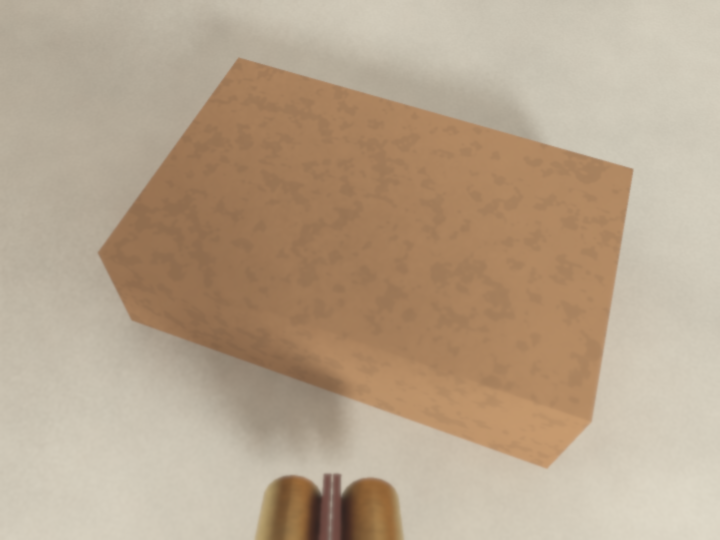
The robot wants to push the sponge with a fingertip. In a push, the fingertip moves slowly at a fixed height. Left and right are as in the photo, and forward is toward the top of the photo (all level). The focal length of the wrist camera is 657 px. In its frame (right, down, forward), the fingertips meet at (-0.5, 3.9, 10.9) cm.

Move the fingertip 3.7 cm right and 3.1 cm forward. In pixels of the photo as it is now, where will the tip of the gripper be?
(528, 347)

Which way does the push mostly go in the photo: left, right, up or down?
right

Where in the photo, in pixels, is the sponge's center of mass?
(379, 245)

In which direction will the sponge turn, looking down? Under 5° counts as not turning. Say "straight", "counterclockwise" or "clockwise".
counterclockwise
